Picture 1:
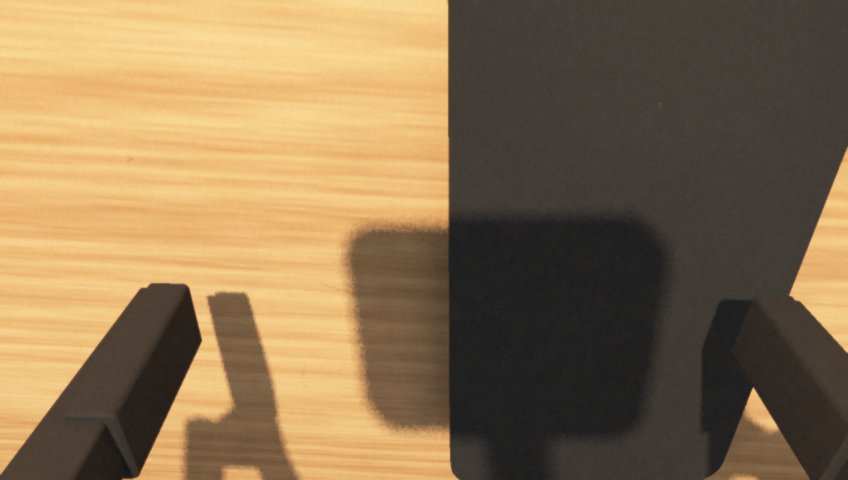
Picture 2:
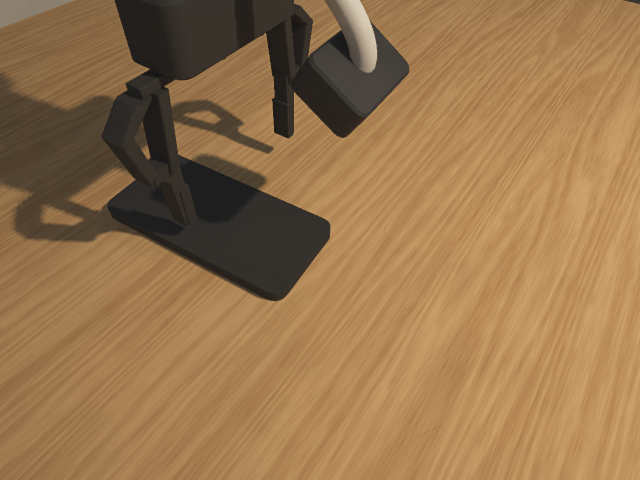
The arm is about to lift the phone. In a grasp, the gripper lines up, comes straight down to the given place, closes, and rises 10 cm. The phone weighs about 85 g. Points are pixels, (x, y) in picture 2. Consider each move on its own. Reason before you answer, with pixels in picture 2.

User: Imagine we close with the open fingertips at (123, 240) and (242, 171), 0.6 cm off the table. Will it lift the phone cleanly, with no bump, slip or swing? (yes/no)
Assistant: Way in: clear.
The fingers overlap it by 0.3 cm from their tips.
Width at the pads: 7.9 cm
Once gripped, the pads press on it about 15° from head-on.
Weight: about 85 g
Center of mass: (218, 219), 2.9 cm horizontally from the middle of where it's gripped
The pads can hold that.
Answer: yes

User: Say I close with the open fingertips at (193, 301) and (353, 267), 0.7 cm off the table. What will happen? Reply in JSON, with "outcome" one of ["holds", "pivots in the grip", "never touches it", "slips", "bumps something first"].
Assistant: Way in: clear.
The fingers overlap it by 0.2 cm from their tips.
They meet a corner or a slope.
That's too steep for friction to hold.
Answer: {"outcome": "slips"}
